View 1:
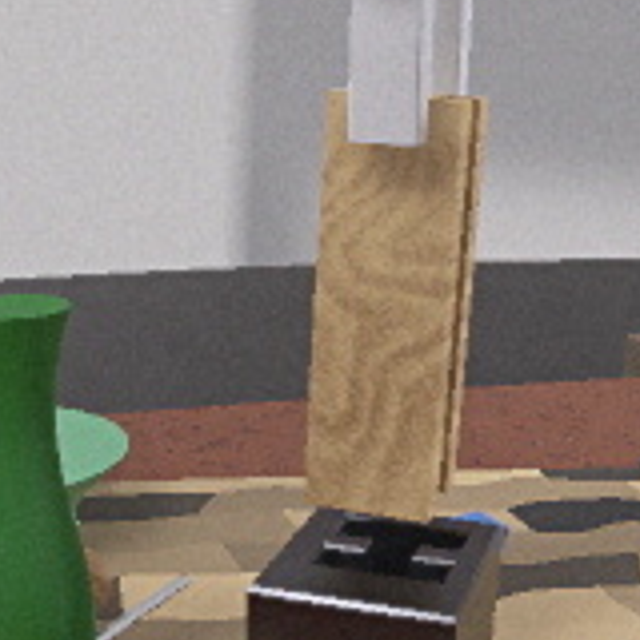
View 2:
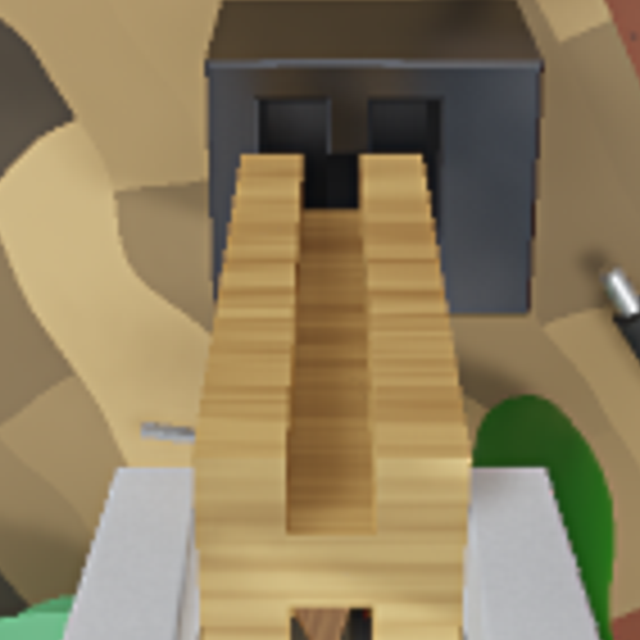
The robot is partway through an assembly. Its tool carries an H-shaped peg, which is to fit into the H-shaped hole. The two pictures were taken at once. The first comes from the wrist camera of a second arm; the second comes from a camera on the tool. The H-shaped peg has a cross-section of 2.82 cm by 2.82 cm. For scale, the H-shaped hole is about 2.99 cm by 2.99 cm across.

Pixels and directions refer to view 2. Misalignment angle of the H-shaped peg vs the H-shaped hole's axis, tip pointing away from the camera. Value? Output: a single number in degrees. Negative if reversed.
1

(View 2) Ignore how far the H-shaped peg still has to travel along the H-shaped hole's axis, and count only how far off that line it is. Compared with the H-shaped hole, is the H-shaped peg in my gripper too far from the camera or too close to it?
It's too far from the camera.

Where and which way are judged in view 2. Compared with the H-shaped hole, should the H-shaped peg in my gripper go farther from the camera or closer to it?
It should go closer to the camera.
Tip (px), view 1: [381, 491]
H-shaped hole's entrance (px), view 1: [392, 547]
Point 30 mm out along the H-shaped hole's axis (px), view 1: [398, 424]
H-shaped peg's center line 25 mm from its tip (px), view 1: [388, 388]
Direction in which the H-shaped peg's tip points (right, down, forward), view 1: [-0.08, 0.93, 0.35]
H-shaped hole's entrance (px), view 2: [348, 187]
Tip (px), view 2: [331, 238]
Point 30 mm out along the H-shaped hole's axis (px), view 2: [351, 263]
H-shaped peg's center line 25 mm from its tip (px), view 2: [331, 305]
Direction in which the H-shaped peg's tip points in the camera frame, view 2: [0.00, -0.37, 0.93]
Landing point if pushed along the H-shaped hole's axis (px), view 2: [331, 208]
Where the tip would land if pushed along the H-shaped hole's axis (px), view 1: [379, 540]
